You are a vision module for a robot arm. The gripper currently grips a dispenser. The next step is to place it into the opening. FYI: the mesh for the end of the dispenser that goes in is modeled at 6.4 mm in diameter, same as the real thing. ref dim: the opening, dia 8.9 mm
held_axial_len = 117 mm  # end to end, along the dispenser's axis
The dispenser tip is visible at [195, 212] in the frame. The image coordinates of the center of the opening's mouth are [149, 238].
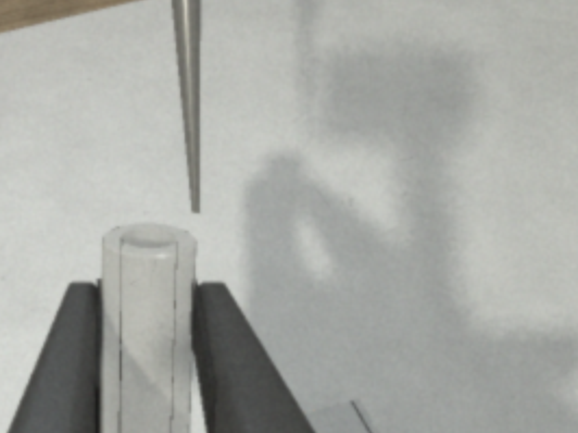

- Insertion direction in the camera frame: [-0.01, 0.96, 0.28]
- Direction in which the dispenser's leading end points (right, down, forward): [0.06, 0.99, 0.14]
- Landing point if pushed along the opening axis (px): [195, 226]

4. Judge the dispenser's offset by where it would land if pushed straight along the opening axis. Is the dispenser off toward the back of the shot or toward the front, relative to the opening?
Toward the back

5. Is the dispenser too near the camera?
No

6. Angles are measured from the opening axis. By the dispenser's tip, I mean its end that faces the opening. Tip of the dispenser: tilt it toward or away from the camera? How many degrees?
Away, 8°

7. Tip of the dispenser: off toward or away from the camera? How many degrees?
Toward, 8°
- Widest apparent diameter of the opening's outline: 56 px
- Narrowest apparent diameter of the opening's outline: 19 px
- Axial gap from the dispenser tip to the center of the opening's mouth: 2 mm

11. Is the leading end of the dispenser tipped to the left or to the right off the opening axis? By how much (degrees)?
4 deg right

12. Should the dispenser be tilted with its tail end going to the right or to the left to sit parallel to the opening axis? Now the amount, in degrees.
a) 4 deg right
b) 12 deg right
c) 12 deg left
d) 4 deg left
a
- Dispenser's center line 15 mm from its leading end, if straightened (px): [198, 122]
